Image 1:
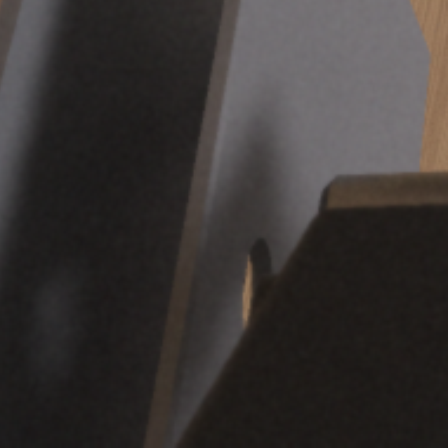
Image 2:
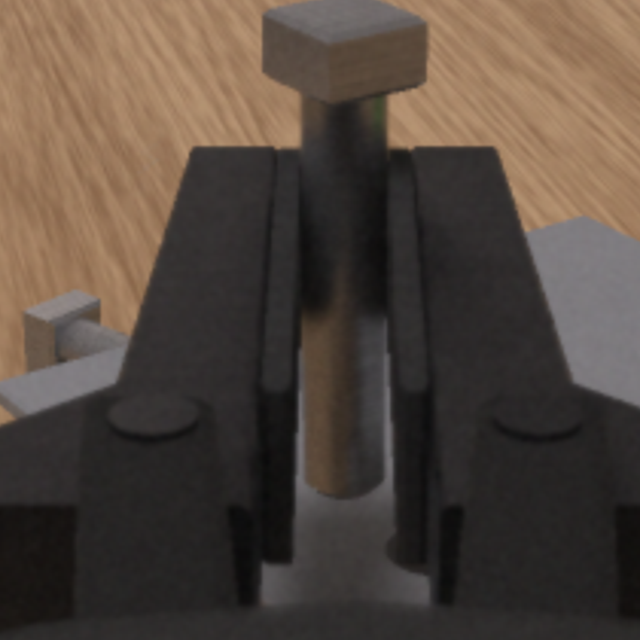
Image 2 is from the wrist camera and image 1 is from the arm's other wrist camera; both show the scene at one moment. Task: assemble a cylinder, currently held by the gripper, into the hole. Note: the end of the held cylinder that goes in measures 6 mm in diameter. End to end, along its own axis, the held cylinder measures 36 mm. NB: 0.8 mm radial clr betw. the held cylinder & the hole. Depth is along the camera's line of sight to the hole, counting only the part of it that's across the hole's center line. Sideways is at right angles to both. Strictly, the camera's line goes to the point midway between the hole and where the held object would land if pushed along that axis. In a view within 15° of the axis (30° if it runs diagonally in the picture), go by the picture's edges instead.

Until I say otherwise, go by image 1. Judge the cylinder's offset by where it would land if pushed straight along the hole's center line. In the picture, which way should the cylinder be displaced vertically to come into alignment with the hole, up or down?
Down
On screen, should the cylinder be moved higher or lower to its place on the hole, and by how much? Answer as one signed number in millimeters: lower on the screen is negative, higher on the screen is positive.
-5 mm
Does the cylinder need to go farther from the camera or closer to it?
Farther from the camera, by 5 mm.
